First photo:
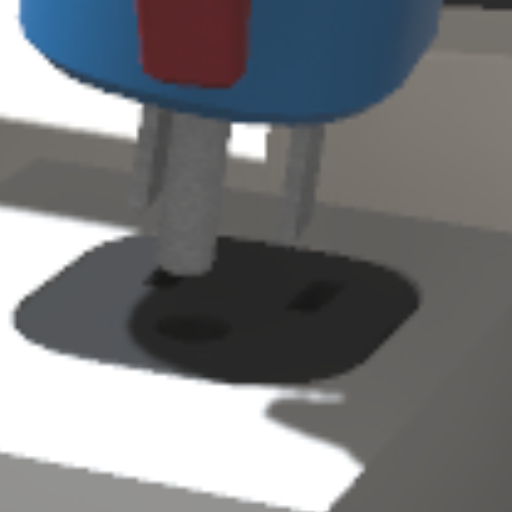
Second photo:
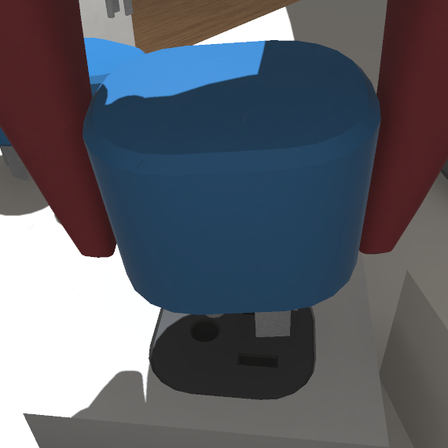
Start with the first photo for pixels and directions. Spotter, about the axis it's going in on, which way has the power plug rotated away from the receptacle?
Counterclockwise
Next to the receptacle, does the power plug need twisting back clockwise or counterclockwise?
clockwise
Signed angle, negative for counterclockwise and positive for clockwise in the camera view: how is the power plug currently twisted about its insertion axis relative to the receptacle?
-6°
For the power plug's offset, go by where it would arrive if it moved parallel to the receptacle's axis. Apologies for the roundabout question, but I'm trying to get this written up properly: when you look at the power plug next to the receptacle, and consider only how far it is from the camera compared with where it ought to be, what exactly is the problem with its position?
It's too far from the camera
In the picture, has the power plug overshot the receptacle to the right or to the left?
It has overshot to the left.
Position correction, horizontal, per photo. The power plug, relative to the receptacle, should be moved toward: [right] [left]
Right
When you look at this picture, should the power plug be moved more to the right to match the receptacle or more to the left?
right
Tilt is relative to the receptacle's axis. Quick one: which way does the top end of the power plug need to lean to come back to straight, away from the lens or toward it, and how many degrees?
Away from the lens, 4°
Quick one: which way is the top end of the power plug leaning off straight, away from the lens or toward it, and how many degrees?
Toward the lens, 4°
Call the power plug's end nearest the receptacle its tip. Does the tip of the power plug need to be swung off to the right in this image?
Yes.
